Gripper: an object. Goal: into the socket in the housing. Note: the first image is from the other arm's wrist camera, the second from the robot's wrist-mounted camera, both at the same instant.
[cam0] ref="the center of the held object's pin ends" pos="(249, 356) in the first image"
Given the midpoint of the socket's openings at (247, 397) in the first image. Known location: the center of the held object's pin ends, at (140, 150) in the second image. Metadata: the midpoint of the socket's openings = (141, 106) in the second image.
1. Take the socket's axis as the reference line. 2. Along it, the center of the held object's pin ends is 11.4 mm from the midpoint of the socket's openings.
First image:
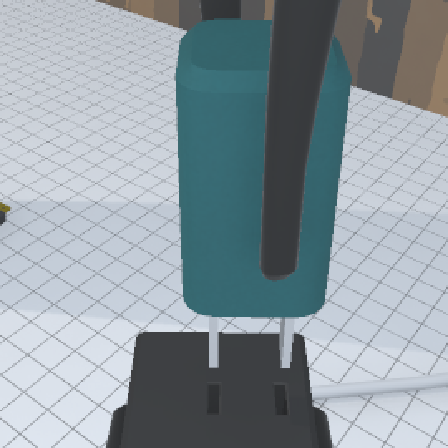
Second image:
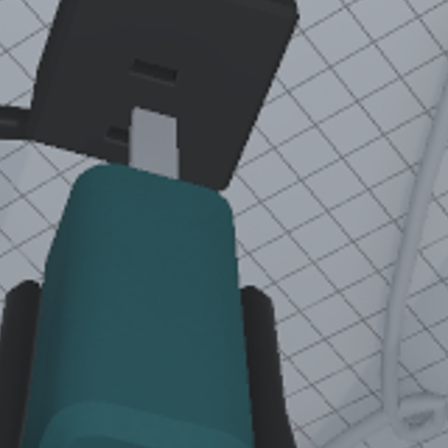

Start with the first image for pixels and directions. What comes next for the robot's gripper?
It's lined up and straight, so guide it straight in.
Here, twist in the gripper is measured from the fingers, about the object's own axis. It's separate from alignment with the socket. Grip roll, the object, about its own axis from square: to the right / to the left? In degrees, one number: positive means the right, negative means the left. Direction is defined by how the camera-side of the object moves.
-16.6
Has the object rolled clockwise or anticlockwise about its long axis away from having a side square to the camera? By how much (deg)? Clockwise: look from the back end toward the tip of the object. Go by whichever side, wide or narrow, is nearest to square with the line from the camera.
Anticlockwise, 3.4°
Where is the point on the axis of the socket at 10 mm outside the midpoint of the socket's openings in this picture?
(248, 361)
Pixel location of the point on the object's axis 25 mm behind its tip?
(253, 247)
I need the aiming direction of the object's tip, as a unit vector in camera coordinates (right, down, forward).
[0.00, 0.83, 0.55]
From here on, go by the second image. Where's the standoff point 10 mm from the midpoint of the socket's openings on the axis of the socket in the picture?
(140, 145)
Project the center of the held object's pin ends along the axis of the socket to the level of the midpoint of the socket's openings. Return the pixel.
(141, 106)
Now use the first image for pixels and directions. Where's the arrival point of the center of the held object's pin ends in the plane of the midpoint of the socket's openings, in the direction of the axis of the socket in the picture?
(247, 397)
